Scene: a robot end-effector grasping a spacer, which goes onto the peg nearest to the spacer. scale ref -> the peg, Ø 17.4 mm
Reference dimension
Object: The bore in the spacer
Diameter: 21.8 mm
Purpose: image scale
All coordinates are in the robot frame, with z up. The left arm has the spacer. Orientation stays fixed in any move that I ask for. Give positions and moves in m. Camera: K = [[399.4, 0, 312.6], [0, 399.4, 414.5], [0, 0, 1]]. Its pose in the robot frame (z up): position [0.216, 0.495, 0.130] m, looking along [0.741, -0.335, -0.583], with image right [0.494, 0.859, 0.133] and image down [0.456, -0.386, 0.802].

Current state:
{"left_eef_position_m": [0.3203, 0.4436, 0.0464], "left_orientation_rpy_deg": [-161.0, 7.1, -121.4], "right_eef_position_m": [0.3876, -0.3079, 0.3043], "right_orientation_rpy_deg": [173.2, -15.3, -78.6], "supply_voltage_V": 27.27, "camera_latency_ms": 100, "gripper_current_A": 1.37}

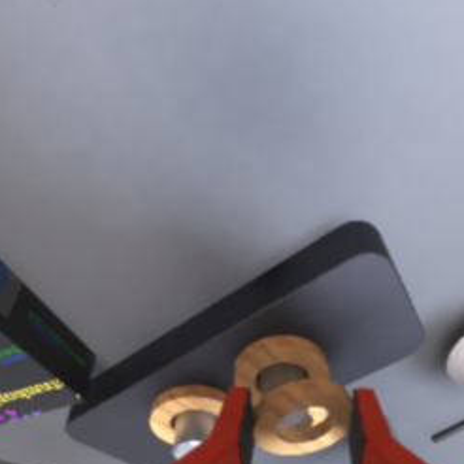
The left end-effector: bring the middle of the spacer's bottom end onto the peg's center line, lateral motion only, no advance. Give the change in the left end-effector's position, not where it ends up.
[-0.0012, -0.0058, 0.0000]
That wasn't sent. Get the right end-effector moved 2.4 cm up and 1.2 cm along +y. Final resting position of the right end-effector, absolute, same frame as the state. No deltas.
[0.3876, -0.2959, 0.3283]
